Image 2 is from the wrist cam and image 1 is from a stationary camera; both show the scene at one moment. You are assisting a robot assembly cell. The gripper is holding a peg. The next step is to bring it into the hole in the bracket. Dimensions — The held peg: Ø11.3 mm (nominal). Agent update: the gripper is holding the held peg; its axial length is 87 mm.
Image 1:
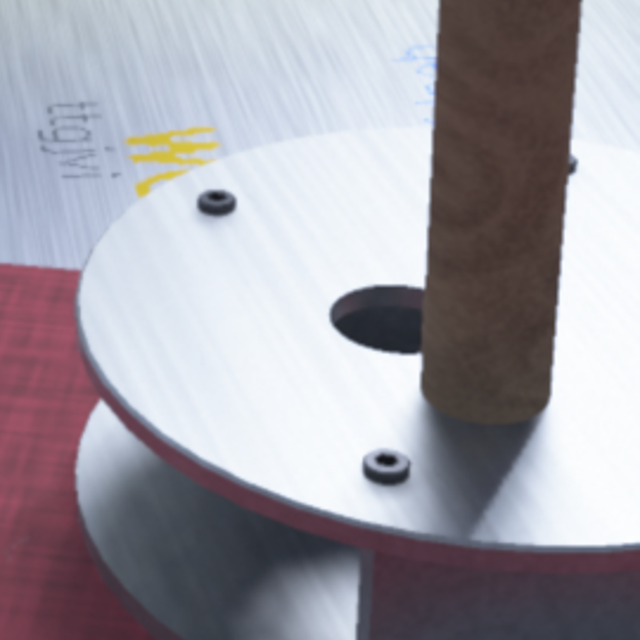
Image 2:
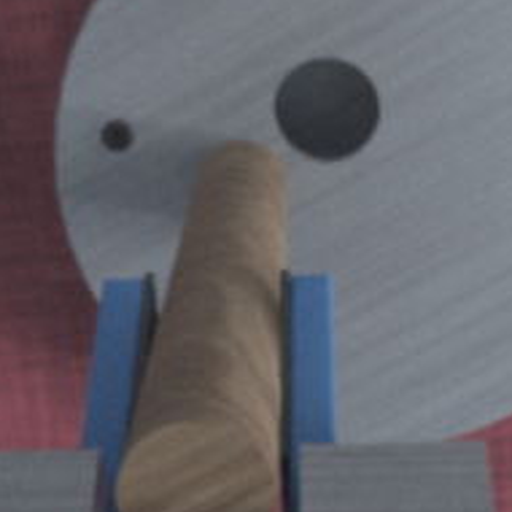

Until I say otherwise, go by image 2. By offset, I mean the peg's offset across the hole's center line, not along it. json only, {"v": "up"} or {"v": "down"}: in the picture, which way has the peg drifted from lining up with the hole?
{"v": "down"}

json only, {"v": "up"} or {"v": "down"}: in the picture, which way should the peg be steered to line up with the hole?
{"v": "up"}

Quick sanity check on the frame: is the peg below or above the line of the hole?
Below

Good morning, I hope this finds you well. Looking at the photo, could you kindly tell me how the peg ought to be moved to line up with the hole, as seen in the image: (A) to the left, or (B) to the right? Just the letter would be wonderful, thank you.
B

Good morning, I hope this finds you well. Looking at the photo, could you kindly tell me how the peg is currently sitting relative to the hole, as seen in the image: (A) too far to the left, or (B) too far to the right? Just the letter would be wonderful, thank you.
A

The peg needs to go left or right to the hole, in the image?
Right
